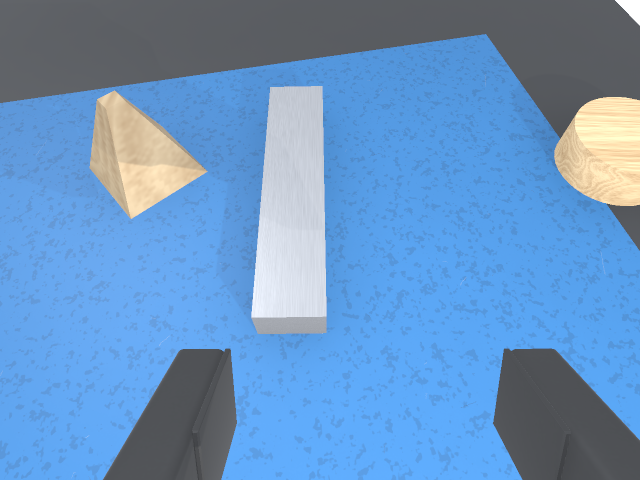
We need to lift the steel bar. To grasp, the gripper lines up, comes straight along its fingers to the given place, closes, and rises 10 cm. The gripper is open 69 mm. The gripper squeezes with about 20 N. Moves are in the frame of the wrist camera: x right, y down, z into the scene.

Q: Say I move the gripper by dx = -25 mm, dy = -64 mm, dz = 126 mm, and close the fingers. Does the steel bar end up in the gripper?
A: Yes
